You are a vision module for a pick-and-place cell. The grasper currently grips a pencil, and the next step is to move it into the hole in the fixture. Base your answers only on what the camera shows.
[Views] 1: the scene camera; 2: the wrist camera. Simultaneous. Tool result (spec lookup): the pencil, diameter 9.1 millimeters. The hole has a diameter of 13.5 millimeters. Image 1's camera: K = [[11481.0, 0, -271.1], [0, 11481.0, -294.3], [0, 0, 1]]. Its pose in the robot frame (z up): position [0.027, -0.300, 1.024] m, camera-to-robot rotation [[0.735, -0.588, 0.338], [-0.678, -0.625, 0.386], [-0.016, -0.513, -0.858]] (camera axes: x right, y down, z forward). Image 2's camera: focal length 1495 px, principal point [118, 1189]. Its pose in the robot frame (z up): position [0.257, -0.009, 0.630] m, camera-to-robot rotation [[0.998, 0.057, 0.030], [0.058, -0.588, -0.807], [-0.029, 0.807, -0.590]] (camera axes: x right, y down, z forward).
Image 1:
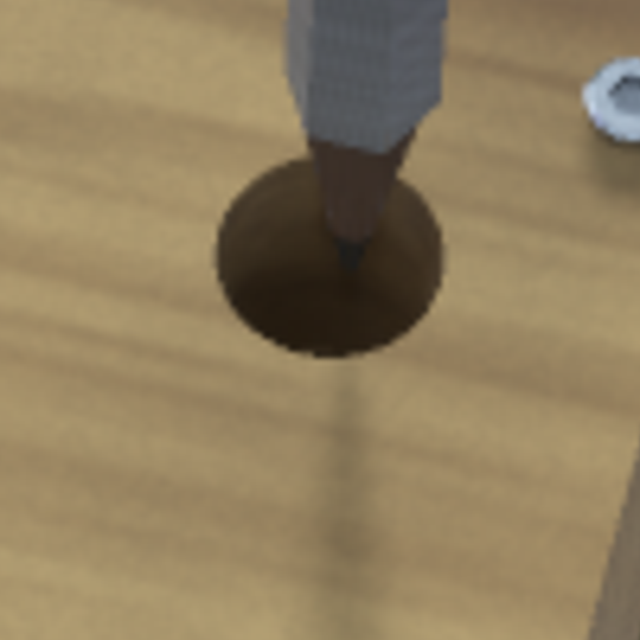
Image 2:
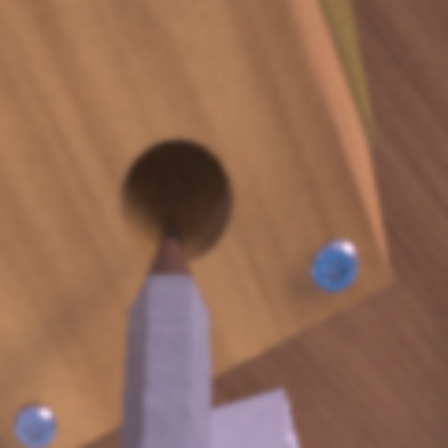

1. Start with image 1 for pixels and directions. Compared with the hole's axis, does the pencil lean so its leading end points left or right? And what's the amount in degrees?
0°
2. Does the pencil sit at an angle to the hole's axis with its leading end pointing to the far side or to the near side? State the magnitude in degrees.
0°
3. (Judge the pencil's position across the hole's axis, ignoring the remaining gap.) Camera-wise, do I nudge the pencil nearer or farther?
farther
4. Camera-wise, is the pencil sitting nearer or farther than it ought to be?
nearer
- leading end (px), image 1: [350, 264]
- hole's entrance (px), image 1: [329, 256]
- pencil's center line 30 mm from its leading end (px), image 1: [366, 13]
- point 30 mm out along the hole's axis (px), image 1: [345, 5]
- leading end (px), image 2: [170, 231]
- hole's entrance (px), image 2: [176, 203]
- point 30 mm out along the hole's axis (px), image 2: [174, 317]
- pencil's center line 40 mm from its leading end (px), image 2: [166, 394]
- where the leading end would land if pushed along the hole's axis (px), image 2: [170, 222]
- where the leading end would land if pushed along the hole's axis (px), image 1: [348, 285]
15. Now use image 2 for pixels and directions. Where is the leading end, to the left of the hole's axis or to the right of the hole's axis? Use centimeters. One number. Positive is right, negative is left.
-0.07
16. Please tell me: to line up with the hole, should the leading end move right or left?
right
